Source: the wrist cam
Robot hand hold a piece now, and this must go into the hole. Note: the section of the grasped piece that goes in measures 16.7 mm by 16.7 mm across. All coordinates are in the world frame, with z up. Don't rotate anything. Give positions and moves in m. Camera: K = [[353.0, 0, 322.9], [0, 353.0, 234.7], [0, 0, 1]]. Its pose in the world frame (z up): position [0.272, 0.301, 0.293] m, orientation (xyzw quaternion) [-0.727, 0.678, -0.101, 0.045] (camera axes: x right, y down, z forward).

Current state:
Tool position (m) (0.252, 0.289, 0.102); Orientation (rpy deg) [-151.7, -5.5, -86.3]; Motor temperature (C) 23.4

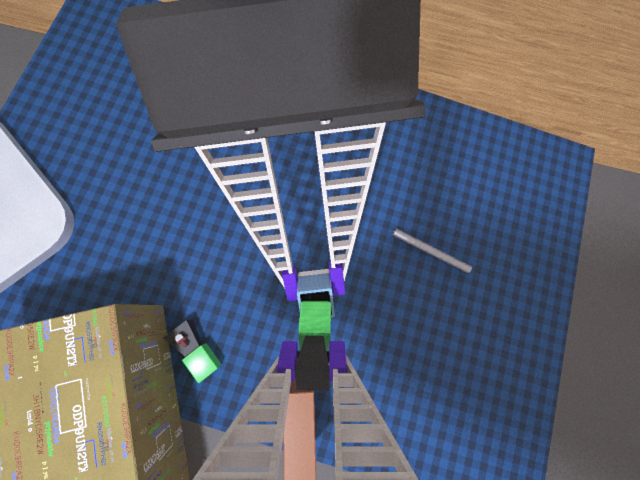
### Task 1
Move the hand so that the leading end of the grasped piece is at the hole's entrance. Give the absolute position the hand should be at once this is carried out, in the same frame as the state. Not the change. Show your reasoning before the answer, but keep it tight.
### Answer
Now at (0.252, 0.289, 0.102)
Move by (0.003, 0.000, -0.004)
x: 0.252 + 0.003 = 0.255
y: 0.289 + 0.000 = 0.289
z: 0.102 - 0.004 = 0.098
So: (0.255, 0.289, 0.098)
